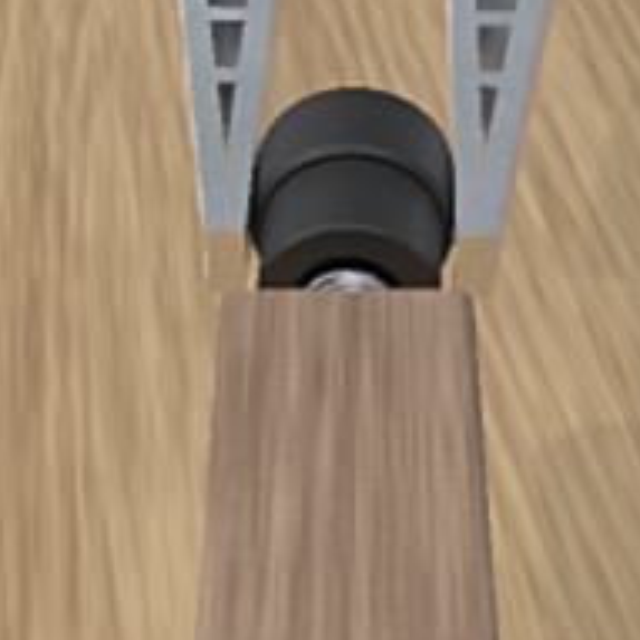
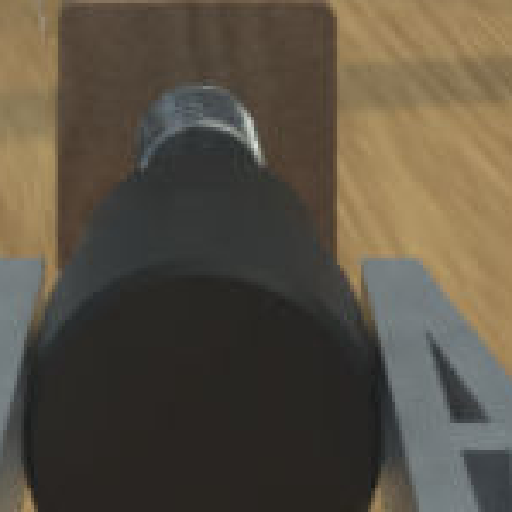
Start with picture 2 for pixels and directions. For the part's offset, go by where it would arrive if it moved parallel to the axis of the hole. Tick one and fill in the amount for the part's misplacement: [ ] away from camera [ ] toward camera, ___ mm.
Toward camera, 4 mm

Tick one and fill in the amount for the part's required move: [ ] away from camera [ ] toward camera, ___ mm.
Away from camera, 4 mm

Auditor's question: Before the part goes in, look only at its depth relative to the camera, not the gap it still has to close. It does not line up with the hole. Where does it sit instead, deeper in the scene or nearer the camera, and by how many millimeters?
Nearer the camera, 4 mm

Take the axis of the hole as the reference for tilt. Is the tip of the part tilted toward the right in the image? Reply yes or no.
yes

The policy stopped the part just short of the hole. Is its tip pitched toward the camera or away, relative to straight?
Its tip is pitched toward the camera.

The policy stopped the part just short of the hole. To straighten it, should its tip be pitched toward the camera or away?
Its tip should be pitched away from the camera.

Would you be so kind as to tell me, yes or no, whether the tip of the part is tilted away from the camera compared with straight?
No
